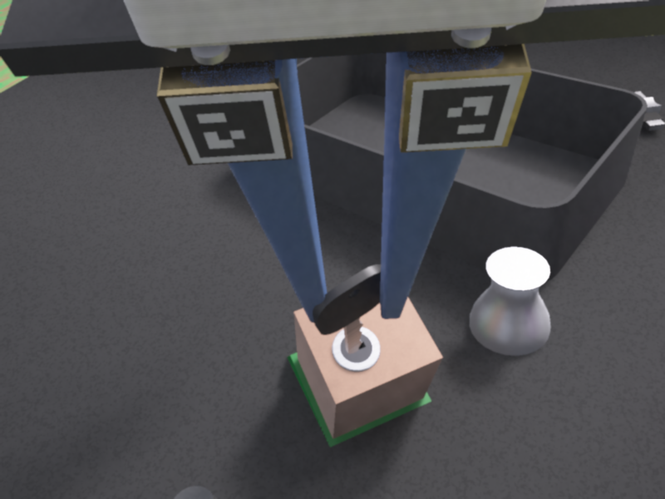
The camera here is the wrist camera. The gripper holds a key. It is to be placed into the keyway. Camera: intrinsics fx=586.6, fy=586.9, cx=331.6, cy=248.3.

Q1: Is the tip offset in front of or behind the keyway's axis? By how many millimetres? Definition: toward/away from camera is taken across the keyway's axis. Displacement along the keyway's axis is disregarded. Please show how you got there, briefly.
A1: Tip at (355, 349), keyway at (356, 347)
Gap along the axis ≈ 13.0 mm
Pushed straight in, it lands at (353, 362)
Its miss has a component of 15.2 px toward the viewer
Scale that way ≈ 2.37 px/mm
Offset = 15.2 / 2.37 = 6.4 mm
So: in front, 6.4 mm

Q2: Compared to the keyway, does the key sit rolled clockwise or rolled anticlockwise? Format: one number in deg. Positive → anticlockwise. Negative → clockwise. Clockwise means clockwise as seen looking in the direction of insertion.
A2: +9

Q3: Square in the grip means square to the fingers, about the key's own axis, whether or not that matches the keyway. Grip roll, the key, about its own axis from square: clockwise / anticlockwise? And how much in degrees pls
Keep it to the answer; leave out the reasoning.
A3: anticlockwise, 31 deg

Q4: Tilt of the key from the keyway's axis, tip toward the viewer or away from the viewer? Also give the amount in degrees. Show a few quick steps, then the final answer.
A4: If it were straight, the key would be seen about 23° from end-on
It's seen about 19° from end-on
Its back end leans 23 - 19 = 4° toward the viewer, so its tip points away from the viewer
So: away, 4 deg
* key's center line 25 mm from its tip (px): (353, 325)
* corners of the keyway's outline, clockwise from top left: (346, 348), (363, 341), (366, 346), (349, 353)
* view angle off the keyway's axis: 23 deg
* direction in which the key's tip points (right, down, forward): [0.05, 0.48, 0.88]
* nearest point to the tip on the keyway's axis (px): (358, 334)
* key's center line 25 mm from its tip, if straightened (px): (359, 320)
